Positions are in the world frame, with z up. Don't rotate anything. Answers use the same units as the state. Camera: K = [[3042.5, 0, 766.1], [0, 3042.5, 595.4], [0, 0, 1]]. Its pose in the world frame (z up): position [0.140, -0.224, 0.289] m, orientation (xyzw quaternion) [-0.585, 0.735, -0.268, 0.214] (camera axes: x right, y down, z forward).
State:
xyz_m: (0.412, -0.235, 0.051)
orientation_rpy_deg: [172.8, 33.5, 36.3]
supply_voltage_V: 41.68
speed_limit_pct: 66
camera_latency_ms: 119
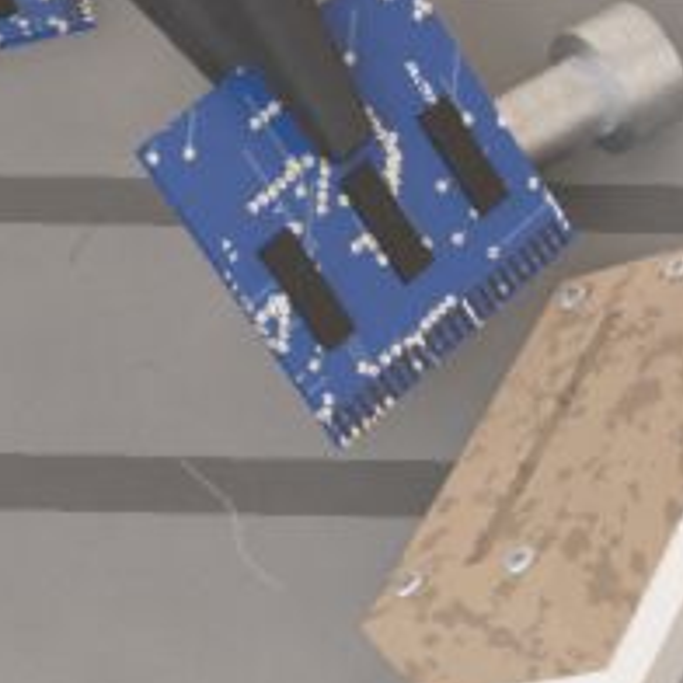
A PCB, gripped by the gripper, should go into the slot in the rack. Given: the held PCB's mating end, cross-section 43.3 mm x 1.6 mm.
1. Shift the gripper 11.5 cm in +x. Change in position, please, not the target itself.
(0.115, 0.000, 0.000)
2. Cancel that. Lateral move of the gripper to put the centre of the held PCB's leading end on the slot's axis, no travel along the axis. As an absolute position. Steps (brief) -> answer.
Now at (0.412, -0.235, 0.051)
Move by (-0.003, -0.001, 0.002)
x: 0.412 - 0.003 = 0.409
y: -0.235 - 0.001 = -0.236
z: 0.051 + 0.002 = 0.053
Answer: (0.409, -0.236, 0.053)
